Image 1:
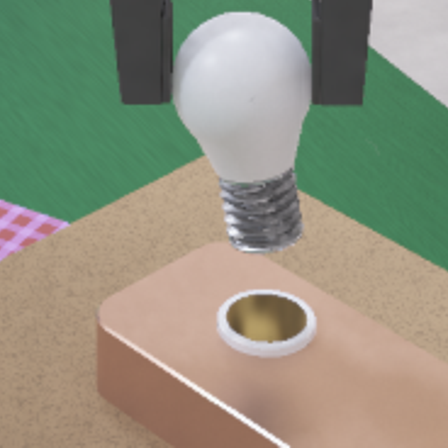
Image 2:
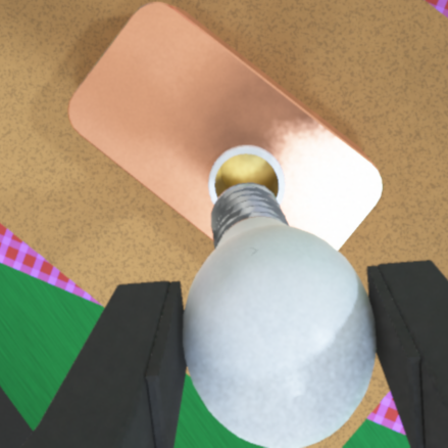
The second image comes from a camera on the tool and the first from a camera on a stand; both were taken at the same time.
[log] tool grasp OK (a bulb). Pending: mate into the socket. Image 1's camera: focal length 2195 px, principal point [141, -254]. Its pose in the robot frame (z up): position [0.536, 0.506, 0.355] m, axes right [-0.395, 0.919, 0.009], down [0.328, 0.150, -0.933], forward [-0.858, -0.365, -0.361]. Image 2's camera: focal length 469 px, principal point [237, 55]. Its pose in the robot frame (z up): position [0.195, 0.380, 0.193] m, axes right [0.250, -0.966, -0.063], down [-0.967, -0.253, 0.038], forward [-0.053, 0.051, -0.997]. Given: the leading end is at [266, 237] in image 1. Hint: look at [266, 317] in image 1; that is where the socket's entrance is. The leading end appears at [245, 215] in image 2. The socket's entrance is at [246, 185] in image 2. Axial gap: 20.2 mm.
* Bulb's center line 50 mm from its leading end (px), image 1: [232, 21]
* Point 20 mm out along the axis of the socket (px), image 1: [269, 239]
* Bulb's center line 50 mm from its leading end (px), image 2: [300, 403]
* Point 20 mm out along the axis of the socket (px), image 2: [242, 212]
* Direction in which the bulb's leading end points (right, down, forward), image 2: [-0.13, -0.15, 0.98]
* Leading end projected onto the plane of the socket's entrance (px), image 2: [249, 187]
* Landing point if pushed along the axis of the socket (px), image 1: [263, 316]
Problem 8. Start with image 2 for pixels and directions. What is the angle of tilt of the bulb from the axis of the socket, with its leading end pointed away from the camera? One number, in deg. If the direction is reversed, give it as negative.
-5
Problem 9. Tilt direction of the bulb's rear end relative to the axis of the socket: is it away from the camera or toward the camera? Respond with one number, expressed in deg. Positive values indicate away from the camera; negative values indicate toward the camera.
5
